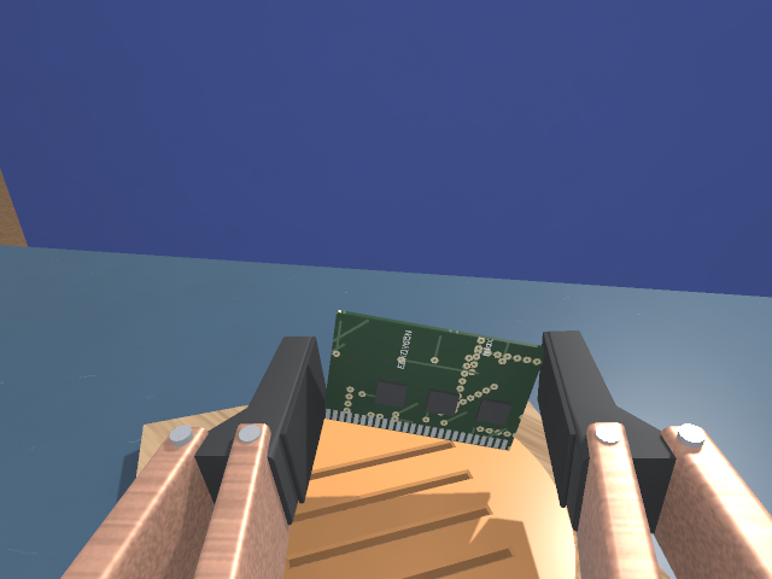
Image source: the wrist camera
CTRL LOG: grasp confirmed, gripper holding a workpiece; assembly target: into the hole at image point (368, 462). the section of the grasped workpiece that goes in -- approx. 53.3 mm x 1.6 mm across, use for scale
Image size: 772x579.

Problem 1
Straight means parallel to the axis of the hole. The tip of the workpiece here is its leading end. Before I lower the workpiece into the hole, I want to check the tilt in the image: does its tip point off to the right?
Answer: No

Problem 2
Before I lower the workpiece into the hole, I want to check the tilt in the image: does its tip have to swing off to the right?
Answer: Yes

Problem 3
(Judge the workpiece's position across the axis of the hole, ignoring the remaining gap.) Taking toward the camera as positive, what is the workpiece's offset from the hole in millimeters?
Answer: 2 mm

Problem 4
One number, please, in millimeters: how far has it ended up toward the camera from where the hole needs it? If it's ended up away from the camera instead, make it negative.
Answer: +2 mm

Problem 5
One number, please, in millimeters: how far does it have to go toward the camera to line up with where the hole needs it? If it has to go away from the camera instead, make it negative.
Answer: -2 mm

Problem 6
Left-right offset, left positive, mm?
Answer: -14 mm

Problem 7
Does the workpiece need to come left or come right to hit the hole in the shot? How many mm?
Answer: Left, 14 mm

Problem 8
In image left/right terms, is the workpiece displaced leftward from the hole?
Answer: No

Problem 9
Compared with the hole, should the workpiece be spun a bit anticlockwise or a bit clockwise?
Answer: anticlockwise

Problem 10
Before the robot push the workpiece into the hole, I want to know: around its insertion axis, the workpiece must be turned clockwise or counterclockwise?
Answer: Counterclockwise
